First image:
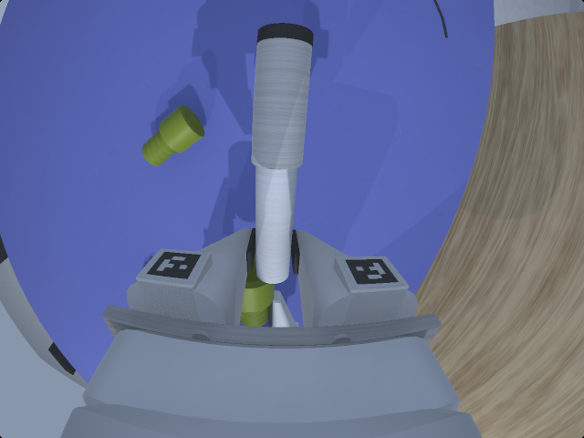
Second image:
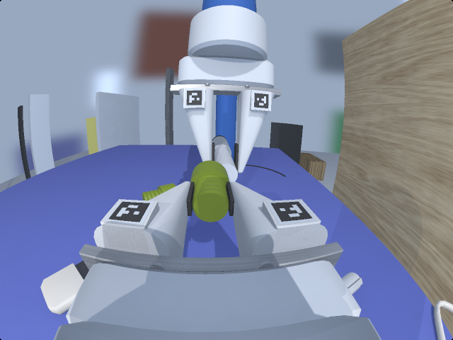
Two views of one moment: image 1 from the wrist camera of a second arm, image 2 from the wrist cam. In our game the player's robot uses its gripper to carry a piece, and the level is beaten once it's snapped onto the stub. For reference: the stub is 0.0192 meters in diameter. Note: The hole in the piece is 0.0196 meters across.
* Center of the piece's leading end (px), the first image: (249, 270)
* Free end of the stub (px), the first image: (272, 272)
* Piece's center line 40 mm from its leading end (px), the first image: (253, 312)
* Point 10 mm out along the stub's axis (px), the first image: (272, 284)
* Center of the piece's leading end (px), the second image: (209, 177)
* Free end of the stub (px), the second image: (226, 175)
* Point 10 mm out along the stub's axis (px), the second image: (227, 180)
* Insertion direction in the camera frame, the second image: [-0.08, -0.36, 0.93]
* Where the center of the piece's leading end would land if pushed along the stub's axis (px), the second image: (209, 177)
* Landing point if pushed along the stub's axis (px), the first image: (249, 269)
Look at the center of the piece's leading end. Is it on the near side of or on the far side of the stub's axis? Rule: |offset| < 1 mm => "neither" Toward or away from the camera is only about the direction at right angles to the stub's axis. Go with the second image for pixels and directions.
neither
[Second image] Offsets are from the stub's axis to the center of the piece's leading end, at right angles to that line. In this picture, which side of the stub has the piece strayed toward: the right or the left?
It has strayed toward the left.
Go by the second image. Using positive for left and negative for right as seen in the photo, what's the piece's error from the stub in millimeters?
+13.8 mm
